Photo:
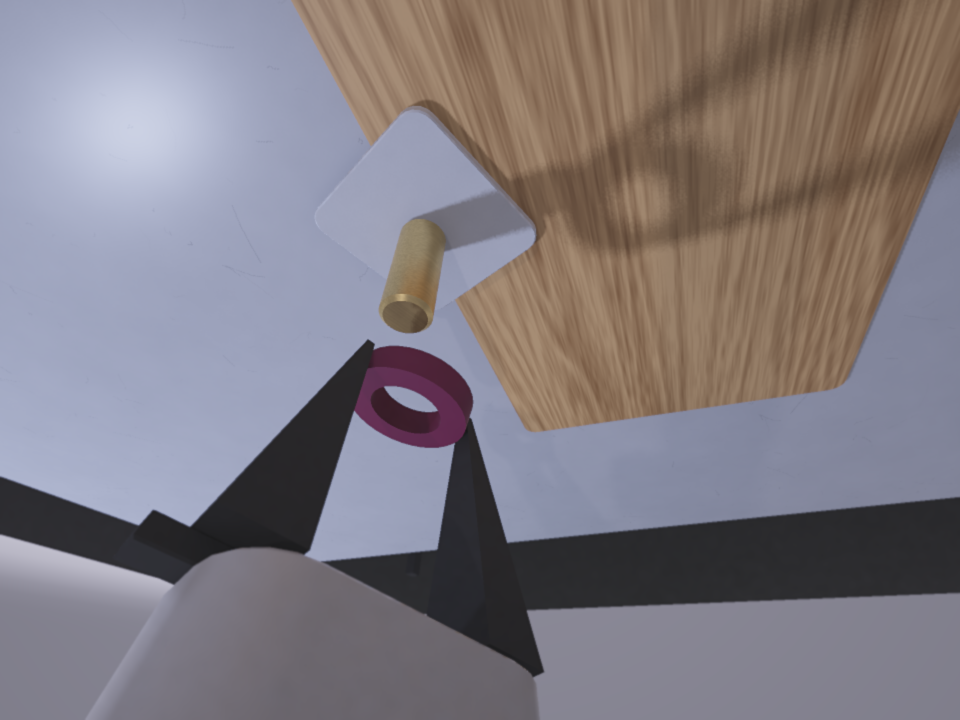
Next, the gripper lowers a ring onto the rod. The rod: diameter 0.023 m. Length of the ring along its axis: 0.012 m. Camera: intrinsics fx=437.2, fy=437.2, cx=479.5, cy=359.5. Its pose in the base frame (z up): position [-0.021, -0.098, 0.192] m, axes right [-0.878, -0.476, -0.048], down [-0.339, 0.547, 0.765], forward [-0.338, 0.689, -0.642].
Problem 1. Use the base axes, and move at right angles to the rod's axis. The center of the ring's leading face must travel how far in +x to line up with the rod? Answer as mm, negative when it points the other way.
13.2
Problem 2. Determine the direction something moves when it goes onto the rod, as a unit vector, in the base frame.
[0.00, 0.00, -1.00]
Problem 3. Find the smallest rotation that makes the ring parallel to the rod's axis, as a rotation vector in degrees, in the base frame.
[2, -12, 0]
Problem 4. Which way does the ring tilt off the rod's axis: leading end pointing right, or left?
Right
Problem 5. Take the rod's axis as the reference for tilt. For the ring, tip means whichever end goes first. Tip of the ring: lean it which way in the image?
Left
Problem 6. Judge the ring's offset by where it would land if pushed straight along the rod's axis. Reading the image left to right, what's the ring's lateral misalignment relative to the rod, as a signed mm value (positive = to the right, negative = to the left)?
+9.8 mm
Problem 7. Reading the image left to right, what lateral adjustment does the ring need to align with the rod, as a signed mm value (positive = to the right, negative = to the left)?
-9.8 mm
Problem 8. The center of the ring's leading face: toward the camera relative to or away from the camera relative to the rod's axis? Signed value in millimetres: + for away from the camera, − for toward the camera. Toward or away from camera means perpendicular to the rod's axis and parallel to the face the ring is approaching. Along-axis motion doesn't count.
14.9
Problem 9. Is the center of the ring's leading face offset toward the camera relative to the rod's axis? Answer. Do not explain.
No
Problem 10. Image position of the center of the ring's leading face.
(415, 389)
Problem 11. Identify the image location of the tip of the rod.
(405, 317)
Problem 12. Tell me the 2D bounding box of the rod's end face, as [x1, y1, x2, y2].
[382, 300, 427, 333]
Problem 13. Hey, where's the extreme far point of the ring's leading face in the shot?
(408, 420)
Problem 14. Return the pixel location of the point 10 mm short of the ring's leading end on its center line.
(406, 408)
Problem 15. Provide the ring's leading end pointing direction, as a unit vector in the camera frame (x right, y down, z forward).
[0.25, -0.70, 0.67]
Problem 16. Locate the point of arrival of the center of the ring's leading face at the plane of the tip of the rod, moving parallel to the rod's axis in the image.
(423, 345)
